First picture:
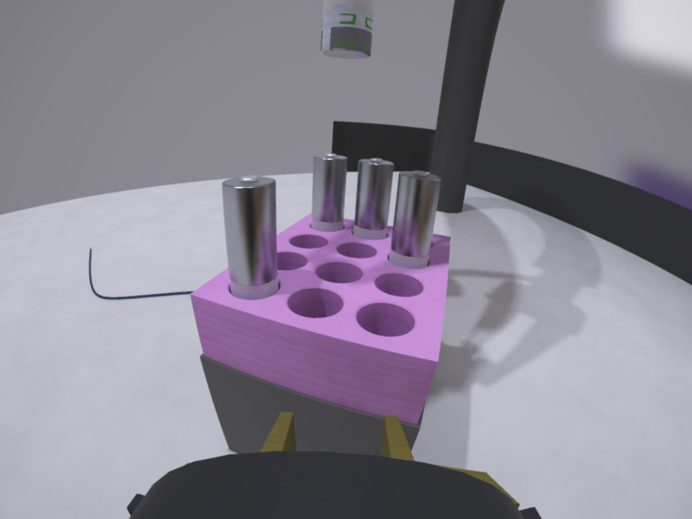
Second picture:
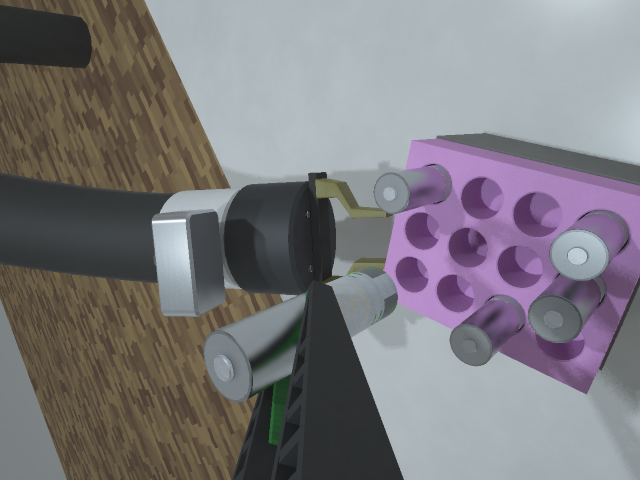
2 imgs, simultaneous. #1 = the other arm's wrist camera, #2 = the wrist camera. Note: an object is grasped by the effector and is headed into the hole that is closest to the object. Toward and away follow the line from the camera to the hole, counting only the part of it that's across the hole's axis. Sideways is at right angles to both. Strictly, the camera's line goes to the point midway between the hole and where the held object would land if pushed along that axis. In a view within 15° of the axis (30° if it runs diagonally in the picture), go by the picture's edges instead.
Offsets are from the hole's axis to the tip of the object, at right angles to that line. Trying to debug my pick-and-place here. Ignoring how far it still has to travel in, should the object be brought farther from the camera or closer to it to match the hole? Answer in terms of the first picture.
Closer
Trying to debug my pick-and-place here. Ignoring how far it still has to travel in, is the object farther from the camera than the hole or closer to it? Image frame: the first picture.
Farther
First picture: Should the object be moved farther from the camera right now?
No
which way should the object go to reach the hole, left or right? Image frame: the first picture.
right
